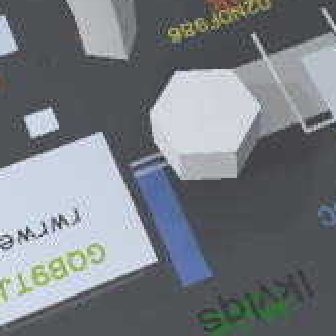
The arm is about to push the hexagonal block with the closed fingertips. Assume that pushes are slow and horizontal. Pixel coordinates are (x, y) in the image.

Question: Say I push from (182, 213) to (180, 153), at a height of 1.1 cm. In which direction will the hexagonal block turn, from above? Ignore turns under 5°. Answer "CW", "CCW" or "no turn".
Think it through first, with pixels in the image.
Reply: In the image, it goes mostly up.
The center of mass is at (206, 124).
The push's line passes left of the center of mass.
Pushing up, left of the center of mass, turns it clockwise.
Answer: CW
